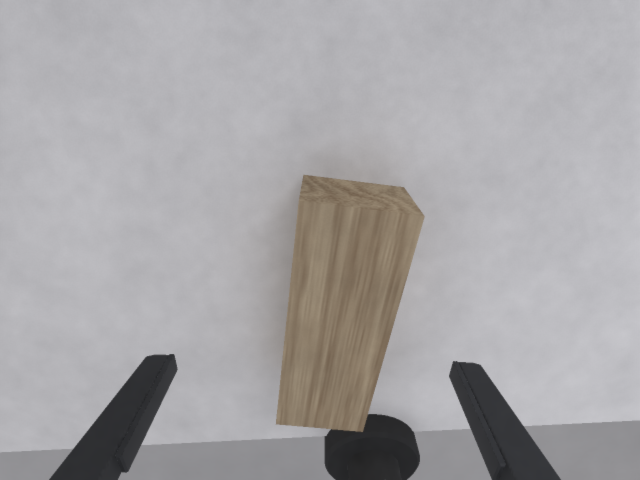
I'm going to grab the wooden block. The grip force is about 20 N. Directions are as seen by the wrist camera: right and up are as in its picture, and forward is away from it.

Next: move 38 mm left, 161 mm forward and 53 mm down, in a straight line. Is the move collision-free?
No

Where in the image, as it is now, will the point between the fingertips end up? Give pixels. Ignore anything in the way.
(269, 355)

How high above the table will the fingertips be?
9 mm
